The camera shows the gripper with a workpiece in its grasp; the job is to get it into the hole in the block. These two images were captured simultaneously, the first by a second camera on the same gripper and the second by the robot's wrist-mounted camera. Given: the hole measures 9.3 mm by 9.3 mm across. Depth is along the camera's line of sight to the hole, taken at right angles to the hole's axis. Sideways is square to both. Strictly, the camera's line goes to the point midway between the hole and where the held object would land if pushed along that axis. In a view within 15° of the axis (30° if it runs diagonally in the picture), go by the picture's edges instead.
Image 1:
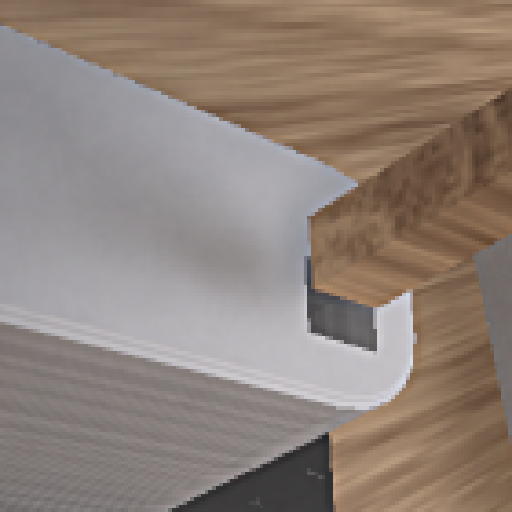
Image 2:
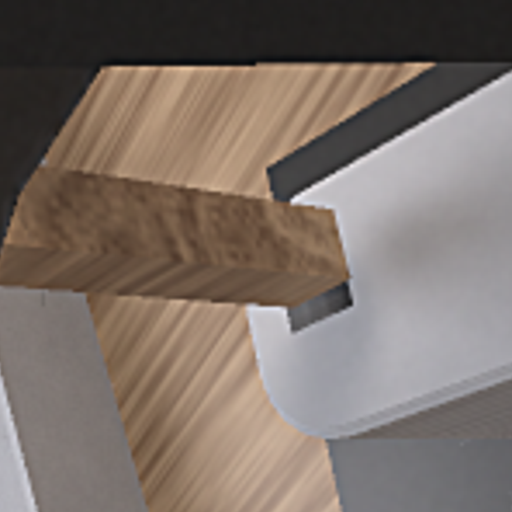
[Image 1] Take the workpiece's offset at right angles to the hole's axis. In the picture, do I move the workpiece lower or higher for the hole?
Move it lower in the picture.
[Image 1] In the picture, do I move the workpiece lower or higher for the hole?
Move it lower in the picture.
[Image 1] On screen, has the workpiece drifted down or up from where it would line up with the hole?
Up
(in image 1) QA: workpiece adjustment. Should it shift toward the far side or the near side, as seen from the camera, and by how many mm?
Far side, 4.4 mm
